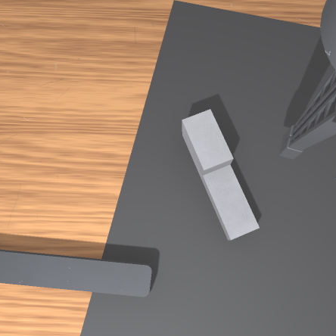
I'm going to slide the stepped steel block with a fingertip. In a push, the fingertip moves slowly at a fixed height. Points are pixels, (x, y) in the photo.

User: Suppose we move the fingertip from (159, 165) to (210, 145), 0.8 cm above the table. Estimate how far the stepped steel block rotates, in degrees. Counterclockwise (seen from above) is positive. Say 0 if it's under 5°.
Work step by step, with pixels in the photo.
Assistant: In the photo, it goes mostly right.
The center of mass is at (214, 167).
The push's line passes above the center of mass.
Pushing right, above the center of mass, turns it clockwise.
Answer: -27
